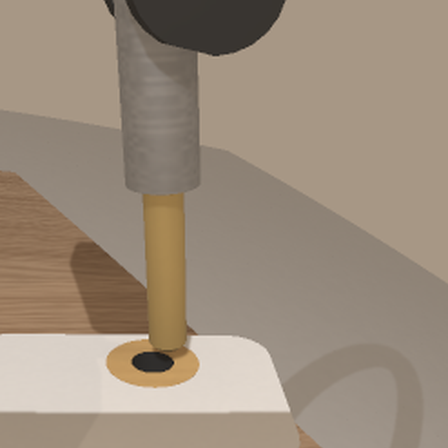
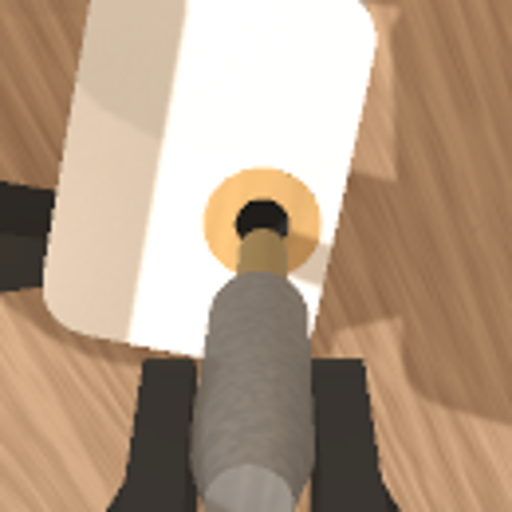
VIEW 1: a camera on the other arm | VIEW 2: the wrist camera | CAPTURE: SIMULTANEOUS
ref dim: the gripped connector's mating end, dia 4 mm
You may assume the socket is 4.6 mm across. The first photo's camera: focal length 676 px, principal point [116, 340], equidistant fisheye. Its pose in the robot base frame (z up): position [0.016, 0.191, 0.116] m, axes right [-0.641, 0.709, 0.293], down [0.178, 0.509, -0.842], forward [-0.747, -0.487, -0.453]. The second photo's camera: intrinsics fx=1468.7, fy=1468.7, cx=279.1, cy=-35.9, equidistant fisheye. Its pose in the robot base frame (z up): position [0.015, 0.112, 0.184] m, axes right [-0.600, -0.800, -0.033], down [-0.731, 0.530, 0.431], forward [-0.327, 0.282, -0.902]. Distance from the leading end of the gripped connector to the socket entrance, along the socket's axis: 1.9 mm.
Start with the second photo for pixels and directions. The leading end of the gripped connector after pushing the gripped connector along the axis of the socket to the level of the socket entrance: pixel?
[262, 242]

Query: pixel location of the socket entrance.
[262, 224]

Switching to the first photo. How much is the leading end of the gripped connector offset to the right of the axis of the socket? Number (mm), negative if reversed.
2

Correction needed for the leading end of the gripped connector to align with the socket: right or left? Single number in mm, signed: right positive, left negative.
-2

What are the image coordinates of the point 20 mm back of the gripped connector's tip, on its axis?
[162, 163]

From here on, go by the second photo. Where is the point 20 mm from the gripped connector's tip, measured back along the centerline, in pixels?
[258, 327]

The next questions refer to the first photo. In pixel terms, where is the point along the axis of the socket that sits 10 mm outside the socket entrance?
[155, 277]

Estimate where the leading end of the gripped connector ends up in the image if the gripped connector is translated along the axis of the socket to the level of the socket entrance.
[167, 360]

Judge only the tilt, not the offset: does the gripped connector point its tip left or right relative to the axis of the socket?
Right

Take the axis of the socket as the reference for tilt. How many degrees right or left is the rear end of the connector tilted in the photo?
3.7° left.

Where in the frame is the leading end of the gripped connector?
[167, 345]

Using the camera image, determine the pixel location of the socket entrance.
[152, 362]

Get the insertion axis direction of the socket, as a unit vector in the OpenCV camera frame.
[-0.01, 0.87, 0.49]

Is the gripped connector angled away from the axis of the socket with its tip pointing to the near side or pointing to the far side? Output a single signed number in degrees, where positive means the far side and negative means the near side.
1.8

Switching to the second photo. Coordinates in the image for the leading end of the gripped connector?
[262, 250]
